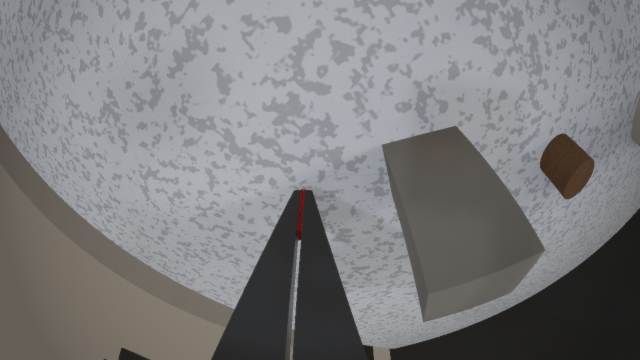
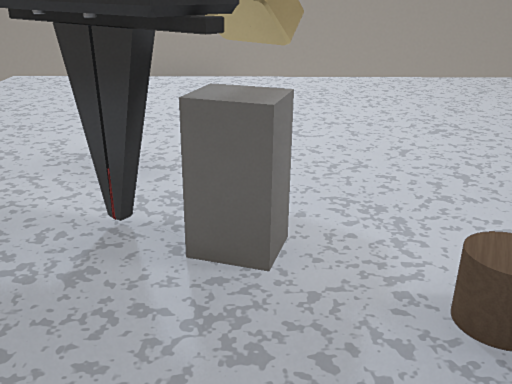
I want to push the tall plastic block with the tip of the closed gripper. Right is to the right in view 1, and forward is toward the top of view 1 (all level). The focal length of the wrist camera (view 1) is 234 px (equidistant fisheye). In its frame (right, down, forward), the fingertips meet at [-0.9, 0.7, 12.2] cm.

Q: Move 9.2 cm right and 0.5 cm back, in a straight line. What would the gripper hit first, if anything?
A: The tall plastic block
